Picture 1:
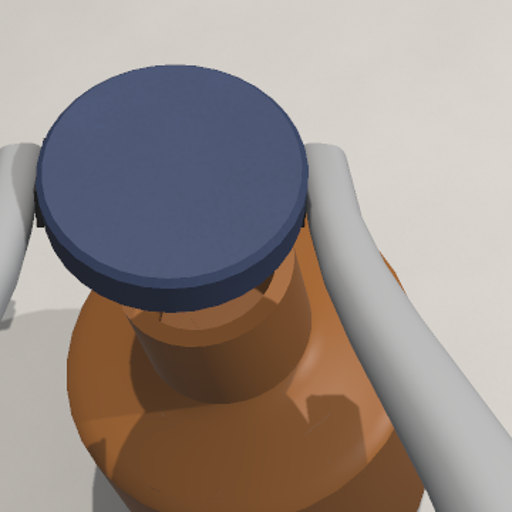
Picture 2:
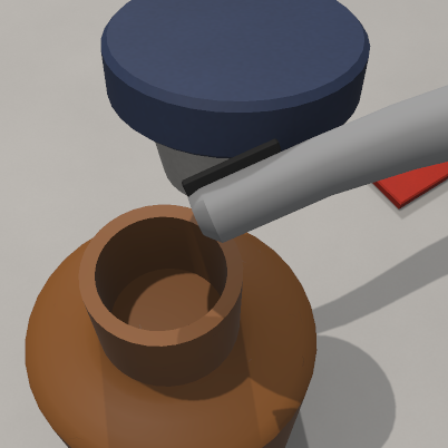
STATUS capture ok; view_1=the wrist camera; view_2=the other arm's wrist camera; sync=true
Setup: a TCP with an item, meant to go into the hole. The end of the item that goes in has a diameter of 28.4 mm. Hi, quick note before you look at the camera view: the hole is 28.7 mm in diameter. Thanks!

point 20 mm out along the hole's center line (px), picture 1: (178,202)
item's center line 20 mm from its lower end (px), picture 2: (234,52)
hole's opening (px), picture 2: (161,271)
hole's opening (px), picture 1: (203,263)
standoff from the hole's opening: 28.5 mm
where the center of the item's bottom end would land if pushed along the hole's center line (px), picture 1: (213,333)
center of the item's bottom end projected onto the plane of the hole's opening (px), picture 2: (227,250)
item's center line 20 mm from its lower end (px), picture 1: (172,175)
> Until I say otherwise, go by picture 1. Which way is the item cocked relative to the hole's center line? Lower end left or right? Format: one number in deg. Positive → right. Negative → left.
-10
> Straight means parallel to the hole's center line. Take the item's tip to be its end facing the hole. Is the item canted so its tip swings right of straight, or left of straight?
Left
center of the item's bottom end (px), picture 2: (230,162)
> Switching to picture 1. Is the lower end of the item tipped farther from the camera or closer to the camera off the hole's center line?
farther
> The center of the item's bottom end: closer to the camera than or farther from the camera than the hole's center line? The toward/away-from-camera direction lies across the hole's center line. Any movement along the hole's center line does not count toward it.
closer
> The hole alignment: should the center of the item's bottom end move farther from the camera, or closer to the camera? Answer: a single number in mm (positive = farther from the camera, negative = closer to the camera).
15.1
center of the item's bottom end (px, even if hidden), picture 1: (176,246)
